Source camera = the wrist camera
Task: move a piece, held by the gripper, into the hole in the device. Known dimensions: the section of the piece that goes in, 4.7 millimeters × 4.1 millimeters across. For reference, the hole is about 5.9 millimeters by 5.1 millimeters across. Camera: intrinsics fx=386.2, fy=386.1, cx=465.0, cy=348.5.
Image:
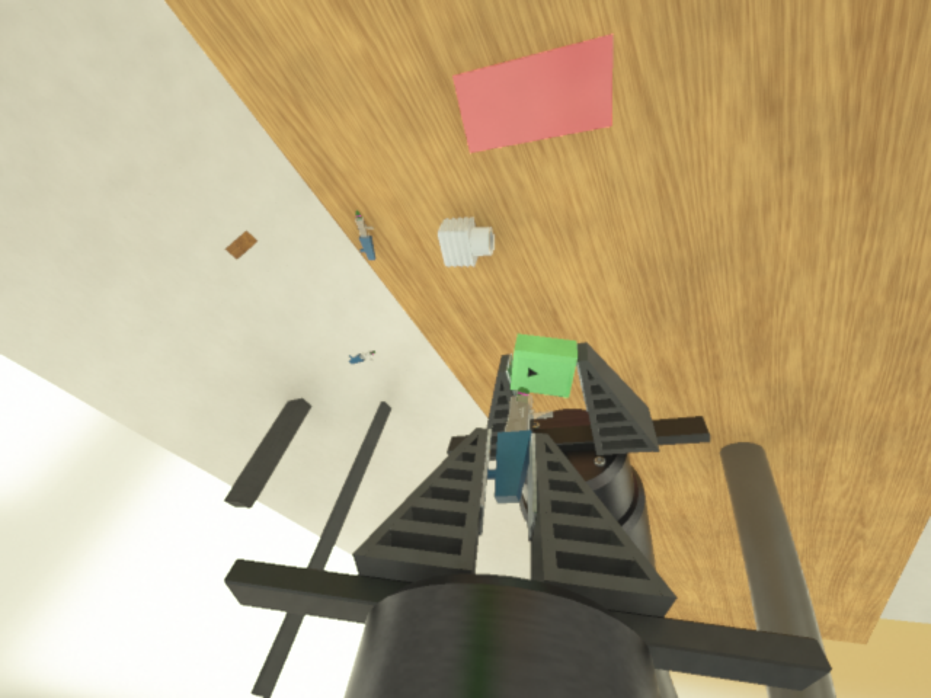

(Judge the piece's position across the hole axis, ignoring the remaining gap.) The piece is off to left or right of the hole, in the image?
Left
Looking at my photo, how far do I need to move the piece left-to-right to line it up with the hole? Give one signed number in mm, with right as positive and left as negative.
+2.5 mm
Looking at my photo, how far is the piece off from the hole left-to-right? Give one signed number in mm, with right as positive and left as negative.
-2.5 mm
